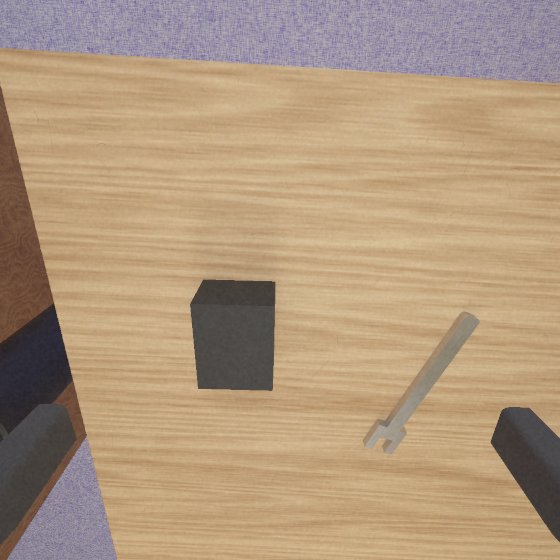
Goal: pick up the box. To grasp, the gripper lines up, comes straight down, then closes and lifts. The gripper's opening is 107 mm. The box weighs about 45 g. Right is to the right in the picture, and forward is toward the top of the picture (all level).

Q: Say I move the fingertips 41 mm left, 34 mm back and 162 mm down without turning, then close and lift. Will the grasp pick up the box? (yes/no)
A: no

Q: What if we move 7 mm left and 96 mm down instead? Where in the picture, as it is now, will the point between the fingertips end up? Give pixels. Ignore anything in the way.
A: [270, 275]

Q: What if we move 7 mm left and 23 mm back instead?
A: [257, 486]

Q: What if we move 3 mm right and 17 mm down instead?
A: [291, 379]

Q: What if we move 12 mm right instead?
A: [330, 425]

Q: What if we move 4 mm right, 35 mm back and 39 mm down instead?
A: [293, 411]

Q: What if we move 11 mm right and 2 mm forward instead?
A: [326, 418]

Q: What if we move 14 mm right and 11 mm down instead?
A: [332, 393]

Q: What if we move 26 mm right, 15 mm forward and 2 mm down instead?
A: [391, 374]
